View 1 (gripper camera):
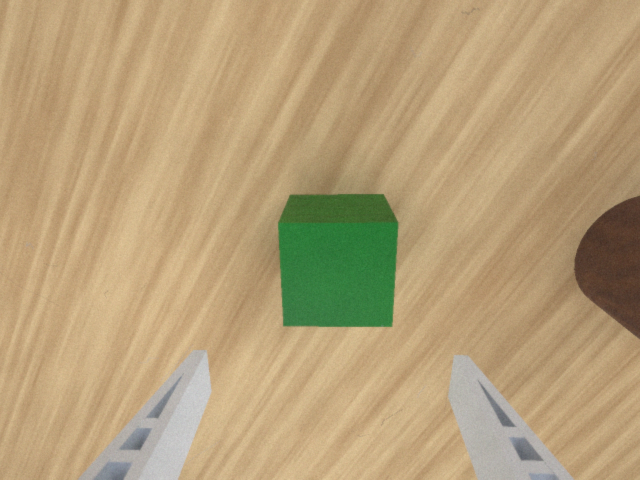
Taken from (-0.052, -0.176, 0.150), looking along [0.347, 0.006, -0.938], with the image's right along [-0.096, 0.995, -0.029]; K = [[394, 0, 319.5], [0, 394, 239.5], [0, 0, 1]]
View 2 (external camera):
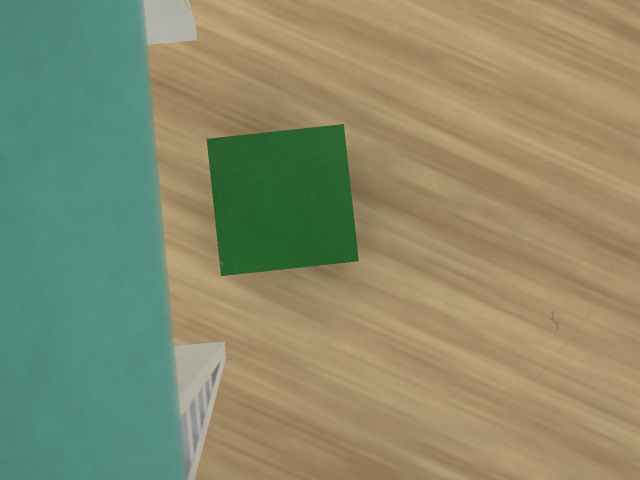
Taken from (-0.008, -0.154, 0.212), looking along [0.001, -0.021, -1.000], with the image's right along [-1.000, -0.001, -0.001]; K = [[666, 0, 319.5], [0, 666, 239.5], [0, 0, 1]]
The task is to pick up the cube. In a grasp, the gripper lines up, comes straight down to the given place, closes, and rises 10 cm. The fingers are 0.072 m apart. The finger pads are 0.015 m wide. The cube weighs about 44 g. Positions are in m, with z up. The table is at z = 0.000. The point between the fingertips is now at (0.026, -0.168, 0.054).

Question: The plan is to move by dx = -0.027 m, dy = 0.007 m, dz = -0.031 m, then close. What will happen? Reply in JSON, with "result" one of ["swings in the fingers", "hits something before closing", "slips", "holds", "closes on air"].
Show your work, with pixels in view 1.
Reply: Open fingertips: (255, 253) and (462, 255)
Their height above the table: 0.023 m
Way in: clear.
The fingers overlap it by 0.014 m from their tips.
Width at the pads: 0.036 m
Once gripped, the pads press on it head-on.
Weight: about 44 g
Center of mass: (337, 255), 0.002 m horizontally from the middle of where it's gripped
The pads can hold that.
Answer: {"result": "holds"}
